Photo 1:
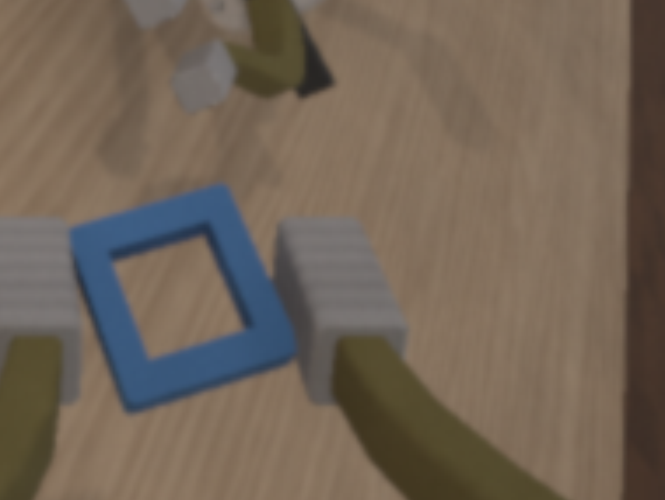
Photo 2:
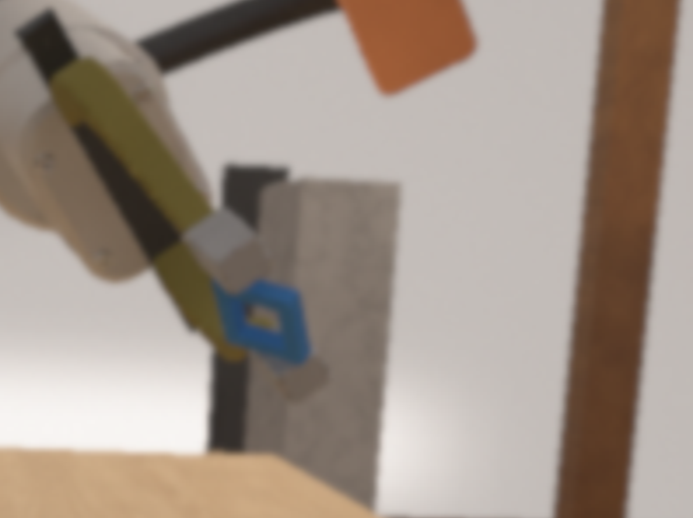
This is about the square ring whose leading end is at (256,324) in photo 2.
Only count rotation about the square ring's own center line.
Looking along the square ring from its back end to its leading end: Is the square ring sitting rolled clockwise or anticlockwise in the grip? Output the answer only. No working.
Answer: anticlockwise
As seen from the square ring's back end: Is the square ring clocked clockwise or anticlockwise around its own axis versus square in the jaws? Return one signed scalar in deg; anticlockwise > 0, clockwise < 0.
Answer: +16
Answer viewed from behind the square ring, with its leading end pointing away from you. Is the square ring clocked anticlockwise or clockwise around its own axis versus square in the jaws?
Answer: anticlockwise
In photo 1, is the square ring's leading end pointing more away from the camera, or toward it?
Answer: away
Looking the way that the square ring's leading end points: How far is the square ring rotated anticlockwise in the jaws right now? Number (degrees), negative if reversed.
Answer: +16
